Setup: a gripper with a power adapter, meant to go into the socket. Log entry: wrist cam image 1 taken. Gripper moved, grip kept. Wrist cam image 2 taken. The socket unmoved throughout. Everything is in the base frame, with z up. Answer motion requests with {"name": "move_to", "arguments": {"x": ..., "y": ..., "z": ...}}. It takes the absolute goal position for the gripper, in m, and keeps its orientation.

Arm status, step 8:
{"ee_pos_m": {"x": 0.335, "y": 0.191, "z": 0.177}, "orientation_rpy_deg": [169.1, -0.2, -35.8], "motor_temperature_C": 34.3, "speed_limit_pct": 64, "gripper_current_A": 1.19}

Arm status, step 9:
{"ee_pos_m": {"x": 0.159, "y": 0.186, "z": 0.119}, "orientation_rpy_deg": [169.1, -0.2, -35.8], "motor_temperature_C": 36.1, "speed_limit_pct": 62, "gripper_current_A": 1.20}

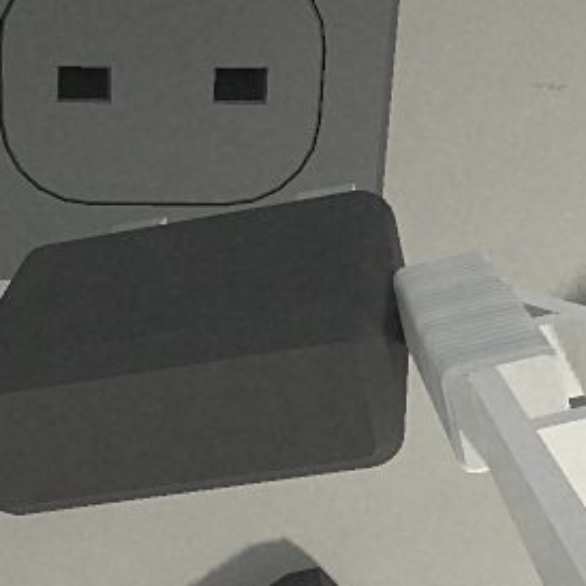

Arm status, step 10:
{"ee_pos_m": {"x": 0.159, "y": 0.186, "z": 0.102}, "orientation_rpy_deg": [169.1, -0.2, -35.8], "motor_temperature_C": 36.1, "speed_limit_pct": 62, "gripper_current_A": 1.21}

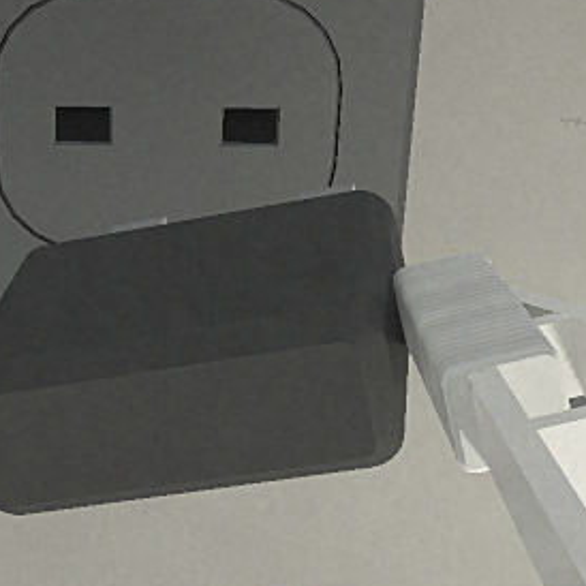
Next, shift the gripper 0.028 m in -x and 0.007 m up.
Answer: {"name": "move_to", "arguments": {"x": 0.131, "y": 0.186, "z": 0.109}}
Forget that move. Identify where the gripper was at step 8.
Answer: {"x": 0.335, "y": 0.191, "z": 0.177}
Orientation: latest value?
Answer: [169.1, -0.2, -35.8]
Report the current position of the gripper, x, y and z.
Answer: {"x": 0.159, "y": 0.186, "z": 0.102}
